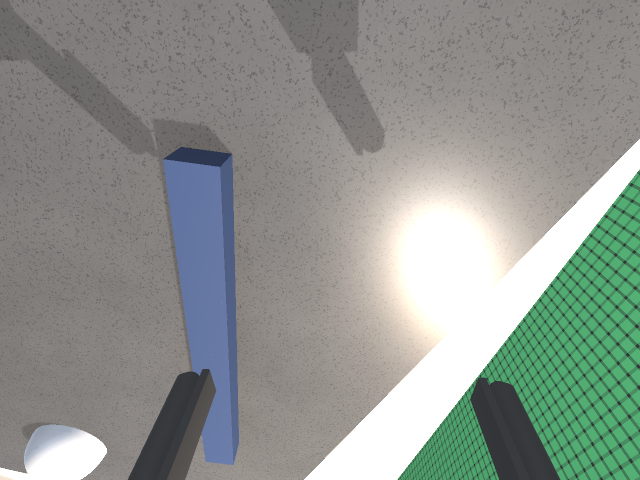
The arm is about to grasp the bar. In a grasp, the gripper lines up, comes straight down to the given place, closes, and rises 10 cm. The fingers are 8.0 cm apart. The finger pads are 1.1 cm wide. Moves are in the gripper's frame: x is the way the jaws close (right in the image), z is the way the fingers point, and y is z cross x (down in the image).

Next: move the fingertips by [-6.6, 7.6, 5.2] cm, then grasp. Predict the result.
The fingers miss it, and close on air.
